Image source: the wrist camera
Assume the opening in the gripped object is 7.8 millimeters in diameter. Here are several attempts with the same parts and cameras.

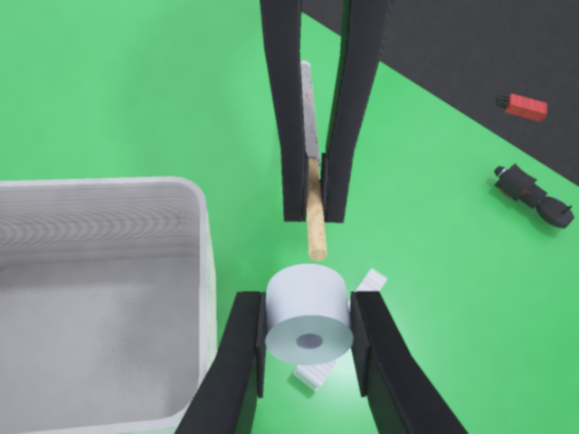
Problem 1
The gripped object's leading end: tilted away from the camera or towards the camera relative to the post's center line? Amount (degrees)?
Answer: Away, 1 deg
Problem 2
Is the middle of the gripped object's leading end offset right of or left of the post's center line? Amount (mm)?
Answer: Left, 4.6 mm
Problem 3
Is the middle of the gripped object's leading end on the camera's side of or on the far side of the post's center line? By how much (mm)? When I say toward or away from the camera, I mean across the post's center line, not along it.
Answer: Camera's side, 0.6 mm
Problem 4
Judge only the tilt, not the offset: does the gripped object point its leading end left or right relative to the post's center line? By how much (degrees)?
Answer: Left, 1 deg

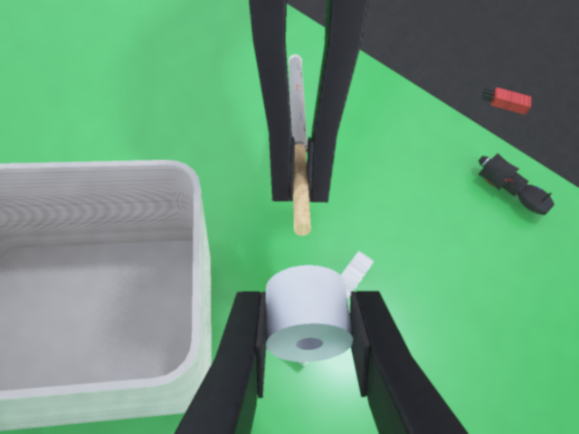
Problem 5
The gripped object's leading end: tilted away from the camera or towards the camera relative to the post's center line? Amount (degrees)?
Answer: Towards, 7 deg
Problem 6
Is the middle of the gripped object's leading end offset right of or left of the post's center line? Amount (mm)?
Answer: Right, 0.2 mm
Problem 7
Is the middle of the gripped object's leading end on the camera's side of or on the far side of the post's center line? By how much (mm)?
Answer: Camera's side, 3.0 mm
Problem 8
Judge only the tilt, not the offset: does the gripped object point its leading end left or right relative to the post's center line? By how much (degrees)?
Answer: Left, 1 deg

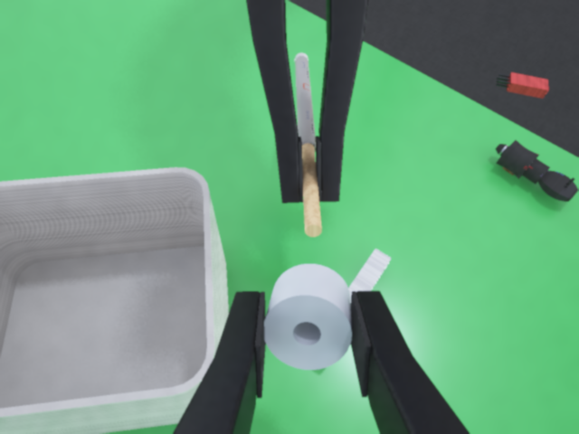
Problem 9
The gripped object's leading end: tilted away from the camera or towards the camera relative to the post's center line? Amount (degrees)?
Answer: Away, 21 deg
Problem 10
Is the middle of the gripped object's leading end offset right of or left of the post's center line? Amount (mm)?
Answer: Left, 2.1 mm
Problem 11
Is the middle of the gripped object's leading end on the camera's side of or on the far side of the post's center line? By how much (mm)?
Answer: Far side, 2.9 mm
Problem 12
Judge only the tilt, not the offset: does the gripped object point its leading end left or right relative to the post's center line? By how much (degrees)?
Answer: Right, 5 deg

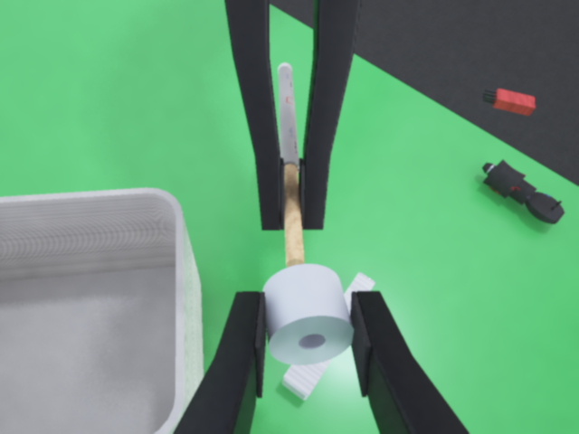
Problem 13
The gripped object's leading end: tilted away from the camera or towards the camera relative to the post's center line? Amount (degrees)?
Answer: Towards, 1 deg
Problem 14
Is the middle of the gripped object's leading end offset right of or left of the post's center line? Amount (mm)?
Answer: Right, 1.5 mm
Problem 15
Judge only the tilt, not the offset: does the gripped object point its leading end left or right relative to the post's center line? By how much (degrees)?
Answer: Left, 6 deg

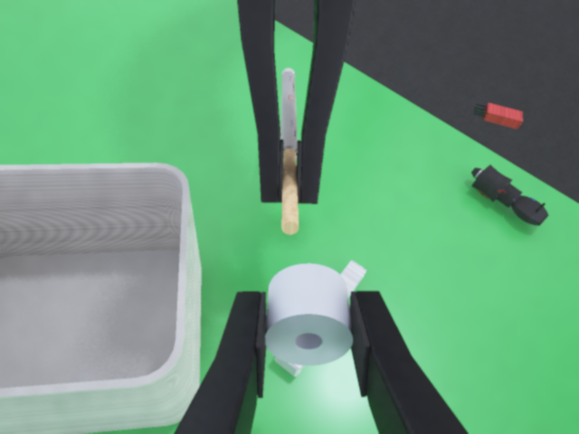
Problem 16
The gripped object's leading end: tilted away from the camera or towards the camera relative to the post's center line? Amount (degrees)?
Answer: Towards, 2 deg
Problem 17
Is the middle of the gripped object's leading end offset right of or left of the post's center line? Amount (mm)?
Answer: Right, 5.2 mm
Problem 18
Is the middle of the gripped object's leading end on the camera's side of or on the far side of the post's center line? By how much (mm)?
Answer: Far side, 2.2 mm
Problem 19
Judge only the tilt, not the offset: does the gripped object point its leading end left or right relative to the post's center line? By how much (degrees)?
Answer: Right, 2 deg

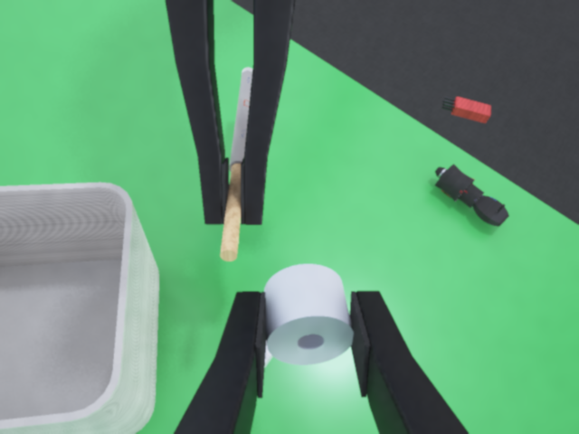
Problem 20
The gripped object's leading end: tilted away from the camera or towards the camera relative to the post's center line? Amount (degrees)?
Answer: 0 deg
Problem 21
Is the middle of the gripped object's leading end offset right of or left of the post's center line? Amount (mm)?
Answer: Right, 25.4 mm
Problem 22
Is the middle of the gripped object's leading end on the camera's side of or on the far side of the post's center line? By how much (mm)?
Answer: Camera's side, 8.8 mm
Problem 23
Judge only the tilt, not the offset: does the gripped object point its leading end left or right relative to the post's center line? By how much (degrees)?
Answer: Left, 3 deg

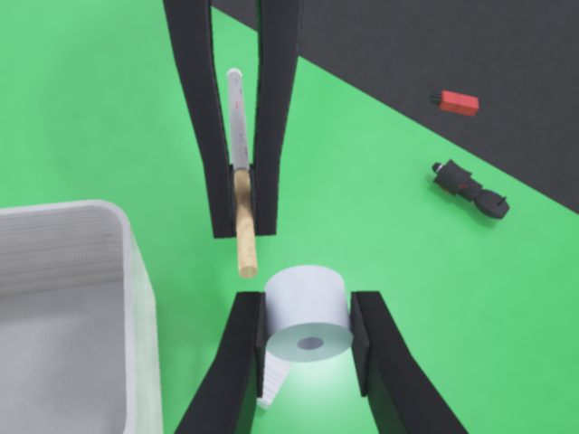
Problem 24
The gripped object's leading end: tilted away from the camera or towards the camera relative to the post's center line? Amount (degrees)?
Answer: Towards, 7 deg
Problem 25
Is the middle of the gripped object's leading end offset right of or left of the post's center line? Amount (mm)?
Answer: Right, 17.1 mm
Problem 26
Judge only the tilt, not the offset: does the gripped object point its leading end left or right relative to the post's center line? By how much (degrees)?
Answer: Right, 4 deg

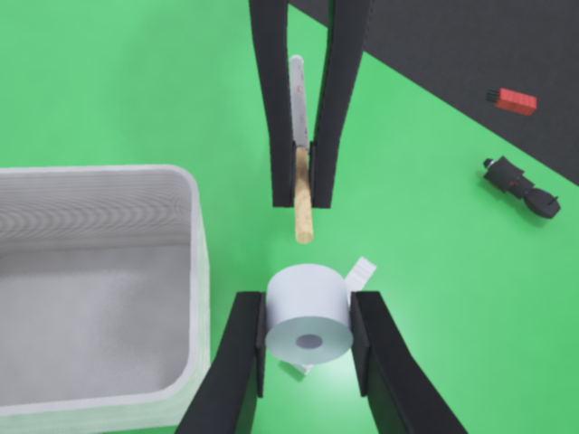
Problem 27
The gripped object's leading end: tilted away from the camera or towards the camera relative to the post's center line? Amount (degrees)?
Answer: 0 deg
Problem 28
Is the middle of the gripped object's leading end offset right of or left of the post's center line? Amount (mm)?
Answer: 0.0 mm
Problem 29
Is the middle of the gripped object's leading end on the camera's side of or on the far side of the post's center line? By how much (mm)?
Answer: 0.0 mm
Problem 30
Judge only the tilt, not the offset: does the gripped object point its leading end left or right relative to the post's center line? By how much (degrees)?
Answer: 0 deg
